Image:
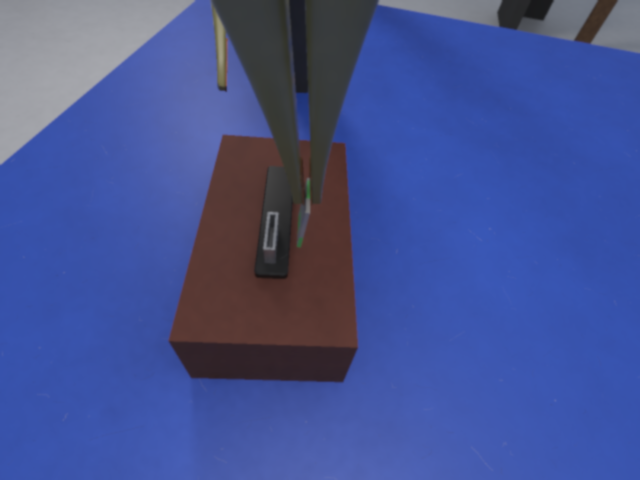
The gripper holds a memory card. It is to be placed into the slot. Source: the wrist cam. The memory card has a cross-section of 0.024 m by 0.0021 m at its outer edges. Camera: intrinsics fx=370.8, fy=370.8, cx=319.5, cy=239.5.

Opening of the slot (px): [271, 230]
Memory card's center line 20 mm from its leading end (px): [304, 209]
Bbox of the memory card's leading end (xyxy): [296, 214, 302, 247]
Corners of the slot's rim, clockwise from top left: [270, 214], [275, 214], [272, 247], [266, 247]
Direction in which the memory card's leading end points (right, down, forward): [-0.19, 0.55, 0.81]
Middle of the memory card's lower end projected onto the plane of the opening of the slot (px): [299, 232]
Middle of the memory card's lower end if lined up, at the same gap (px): [271, 227]
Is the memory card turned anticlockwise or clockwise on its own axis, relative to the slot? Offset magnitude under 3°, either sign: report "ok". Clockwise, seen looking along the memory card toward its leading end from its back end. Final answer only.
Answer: ok
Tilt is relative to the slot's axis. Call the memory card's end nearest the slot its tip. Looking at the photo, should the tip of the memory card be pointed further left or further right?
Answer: It should be pointed further right.
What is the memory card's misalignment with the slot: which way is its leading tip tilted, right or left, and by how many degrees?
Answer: Left, 6 degrees
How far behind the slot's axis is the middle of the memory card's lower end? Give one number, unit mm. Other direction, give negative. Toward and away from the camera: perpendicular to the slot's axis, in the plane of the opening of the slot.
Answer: -1.5
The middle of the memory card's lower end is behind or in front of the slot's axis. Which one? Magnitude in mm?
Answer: In front, 1.5 mm
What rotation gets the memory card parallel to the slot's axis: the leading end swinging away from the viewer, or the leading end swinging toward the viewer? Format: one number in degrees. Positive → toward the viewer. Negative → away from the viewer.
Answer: +3
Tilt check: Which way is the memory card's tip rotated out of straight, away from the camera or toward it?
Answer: The tip is rotated 3° away from the camera.
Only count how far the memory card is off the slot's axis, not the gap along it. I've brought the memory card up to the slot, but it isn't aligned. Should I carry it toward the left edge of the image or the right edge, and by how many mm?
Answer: The left edge, 16.6 mm
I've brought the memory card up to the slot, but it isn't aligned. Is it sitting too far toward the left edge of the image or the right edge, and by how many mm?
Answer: The right edge, 16.6 mm
